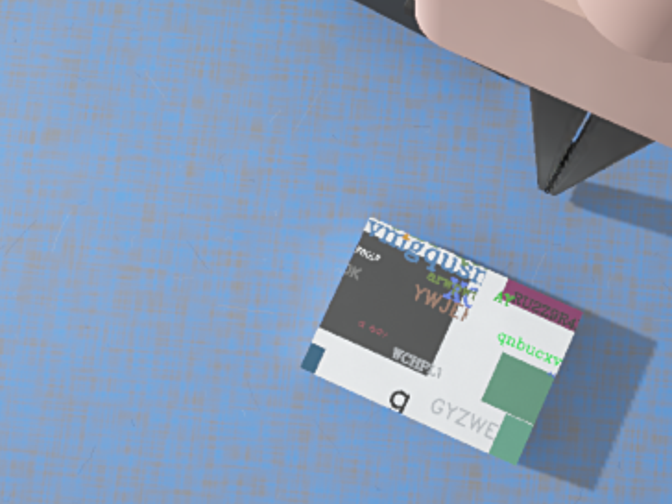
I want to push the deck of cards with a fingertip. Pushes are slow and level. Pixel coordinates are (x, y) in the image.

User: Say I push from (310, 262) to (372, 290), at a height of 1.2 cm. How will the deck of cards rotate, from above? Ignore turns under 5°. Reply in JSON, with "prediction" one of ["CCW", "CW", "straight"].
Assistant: {"prediction": "straight"}
